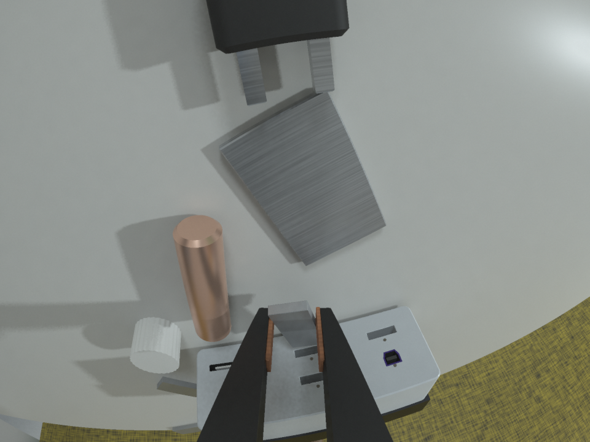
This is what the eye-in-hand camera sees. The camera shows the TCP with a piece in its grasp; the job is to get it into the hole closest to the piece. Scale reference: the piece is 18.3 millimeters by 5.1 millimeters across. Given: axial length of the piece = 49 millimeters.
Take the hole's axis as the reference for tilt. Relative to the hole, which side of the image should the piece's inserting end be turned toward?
Left
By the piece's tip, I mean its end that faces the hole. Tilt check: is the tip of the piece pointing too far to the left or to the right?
right
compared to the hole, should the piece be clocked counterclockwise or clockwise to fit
counterclockwise
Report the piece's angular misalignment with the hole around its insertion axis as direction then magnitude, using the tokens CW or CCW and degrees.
CW 9
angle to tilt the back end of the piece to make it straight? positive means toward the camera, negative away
-9°
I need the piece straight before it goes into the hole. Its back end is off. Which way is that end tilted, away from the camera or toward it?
Toward the camera.
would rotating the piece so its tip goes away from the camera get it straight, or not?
no
